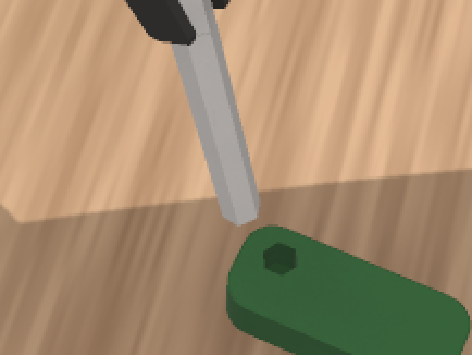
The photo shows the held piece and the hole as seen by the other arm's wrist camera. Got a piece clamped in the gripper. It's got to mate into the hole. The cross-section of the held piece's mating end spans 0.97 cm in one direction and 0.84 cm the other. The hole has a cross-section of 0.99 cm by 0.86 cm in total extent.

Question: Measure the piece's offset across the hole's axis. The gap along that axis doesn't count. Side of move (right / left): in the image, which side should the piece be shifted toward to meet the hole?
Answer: Right
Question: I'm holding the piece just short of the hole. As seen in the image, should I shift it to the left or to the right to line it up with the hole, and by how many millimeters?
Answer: To the right, 10.4 mm
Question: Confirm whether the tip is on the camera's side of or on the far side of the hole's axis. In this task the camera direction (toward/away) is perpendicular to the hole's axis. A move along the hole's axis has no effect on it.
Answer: Camera's side
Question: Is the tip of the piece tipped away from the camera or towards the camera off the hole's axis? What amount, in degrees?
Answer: 5 deg towards
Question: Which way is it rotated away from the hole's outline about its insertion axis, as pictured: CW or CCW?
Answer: CW
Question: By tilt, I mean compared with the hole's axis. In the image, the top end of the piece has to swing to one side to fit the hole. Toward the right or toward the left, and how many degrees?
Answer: Toward the right, 10°
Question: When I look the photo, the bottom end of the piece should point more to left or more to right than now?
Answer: left
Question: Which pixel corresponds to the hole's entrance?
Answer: x=280, y=258
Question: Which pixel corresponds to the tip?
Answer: x=241, y=210
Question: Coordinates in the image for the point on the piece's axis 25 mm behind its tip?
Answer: x=224, y=145
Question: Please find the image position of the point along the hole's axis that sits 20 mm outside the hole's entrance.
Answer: x=284, y=221
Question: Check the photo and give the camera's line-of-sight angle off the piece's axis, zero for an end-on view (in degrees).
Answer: 36
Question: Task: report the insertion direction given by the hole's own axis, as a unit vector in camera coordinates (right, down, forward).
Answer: [0.01, 0.39, 0.92]
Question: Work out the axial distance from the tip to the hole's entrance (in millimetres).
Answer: 28.7
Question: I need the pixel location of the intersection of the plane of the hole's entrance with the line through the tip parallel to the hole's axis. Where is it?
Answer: x=239, y=264
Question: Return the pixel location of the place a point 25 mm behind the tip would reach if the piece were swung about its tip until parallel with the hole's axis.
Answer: x=244, y=153
